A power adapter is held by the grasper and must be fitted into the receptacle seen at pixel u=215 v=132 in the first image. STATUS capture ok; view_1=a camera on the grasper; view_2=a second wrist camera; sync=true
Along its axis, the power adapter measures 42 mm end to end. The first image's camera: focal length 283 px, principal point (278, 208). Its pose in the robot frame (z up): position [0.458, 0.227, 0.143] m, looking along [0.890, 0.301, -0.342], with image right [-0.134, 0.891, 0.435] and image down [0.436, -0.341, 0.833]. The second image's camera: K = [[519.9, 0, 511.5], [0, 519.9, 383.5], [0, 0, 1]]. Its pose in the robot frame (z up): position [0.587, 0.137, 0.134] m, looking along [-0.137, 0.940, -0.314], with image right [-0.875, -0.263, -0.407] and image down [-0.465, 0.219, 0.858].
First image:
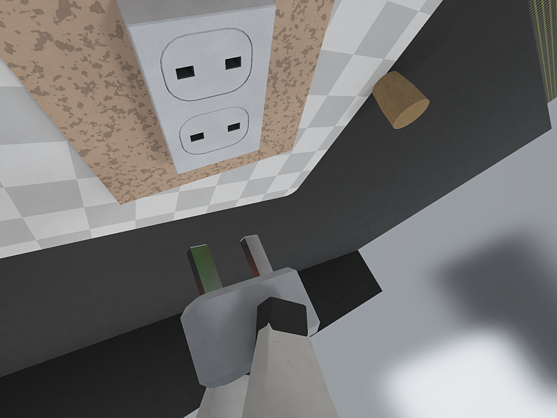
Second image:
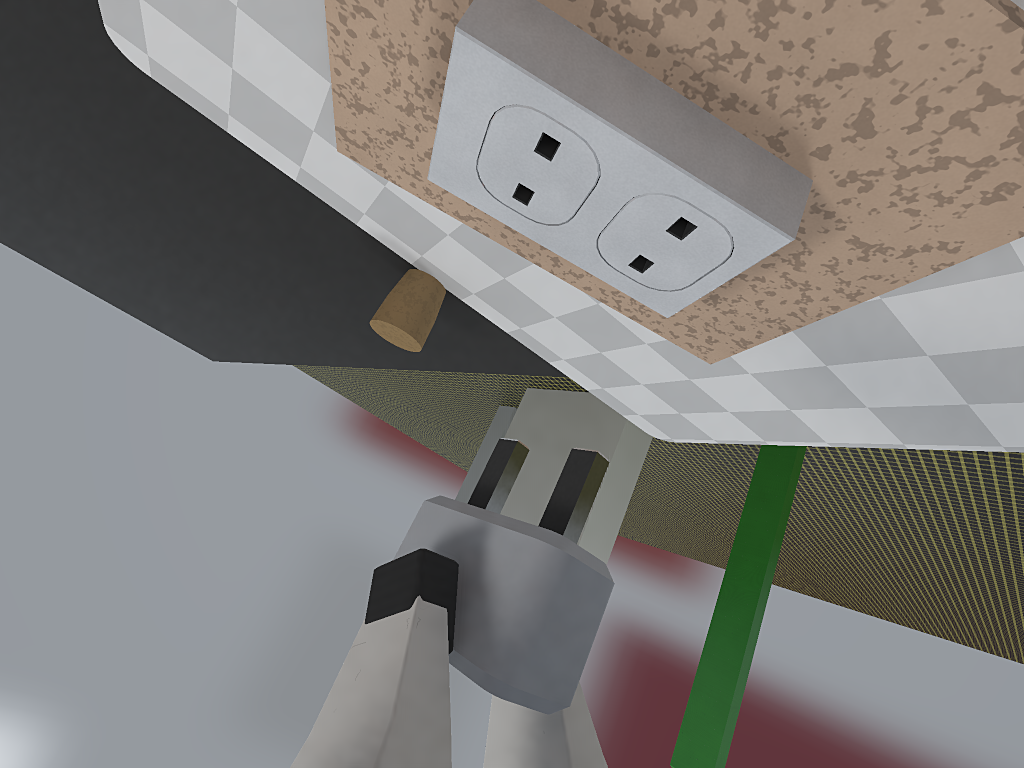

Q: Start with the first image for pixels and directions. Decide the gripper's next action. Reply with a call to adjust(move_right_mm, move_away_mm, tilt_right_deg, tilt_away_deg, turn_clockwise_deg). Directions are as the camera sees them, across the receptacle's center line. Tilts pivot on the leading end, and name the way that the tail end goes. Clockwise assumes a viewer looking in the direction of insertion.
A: adjust(17.0, 32.8, 2, -1, -27)
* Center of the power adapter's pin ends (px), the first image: (224, 242)
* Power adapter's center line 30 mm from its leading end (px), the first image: (254, 322)
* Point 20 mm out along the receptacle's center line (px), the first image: (229, 159)
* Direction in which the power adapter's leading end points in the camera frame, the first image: [-0.40, -0.85, 0.33]
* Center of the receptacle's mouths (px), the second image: (534, 172)
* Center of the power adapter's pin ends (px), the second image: (550, 447)
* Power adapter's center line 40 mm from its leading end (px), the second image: (460, 647)
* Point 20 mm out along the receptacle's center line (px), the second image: (504, 227)
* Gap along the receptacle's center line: 73.8 mm
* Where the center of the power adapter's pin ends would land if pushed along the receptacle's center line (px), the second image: (664, 179)
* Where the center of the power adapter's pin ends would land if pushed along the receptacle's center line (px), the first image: (164, 101)
